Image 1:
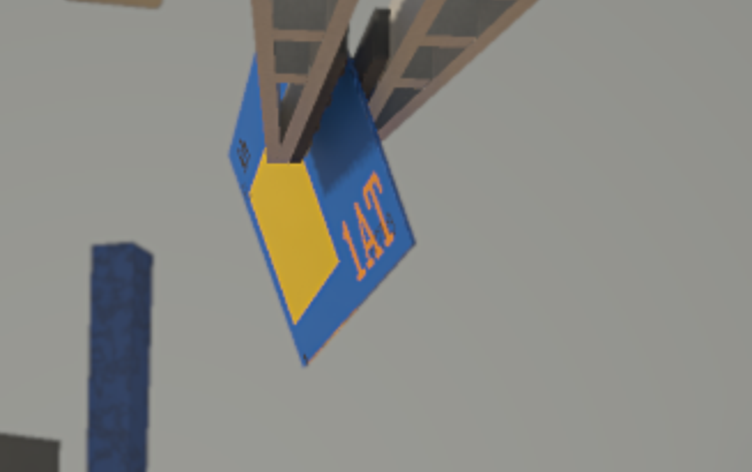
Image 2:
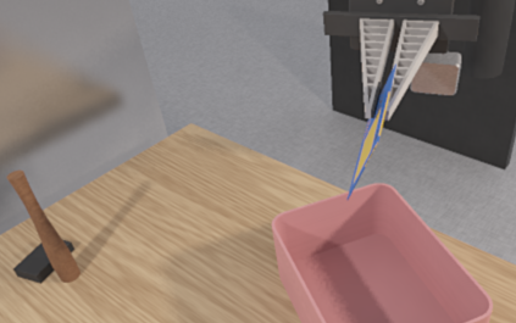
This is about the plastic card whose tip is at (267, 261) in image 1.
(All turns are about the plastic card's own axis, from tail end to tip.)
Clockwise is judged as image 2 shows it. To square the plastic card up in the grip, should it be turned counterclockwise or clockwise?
counterclockwise
